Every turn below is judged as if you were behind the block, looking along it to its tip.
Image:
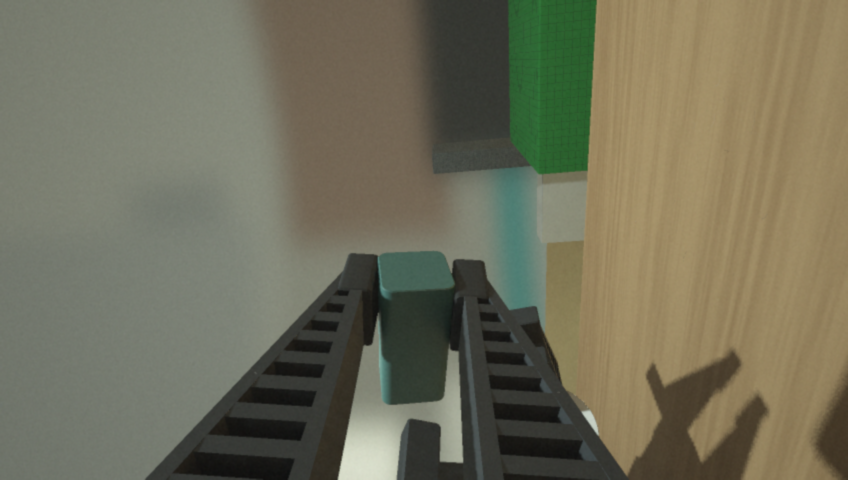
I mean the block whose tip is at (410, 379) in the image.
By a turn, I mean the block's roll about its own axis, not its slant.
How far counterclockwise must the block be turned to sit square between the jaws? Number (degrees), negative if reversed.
-10

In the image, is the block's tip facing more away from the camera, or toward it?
away
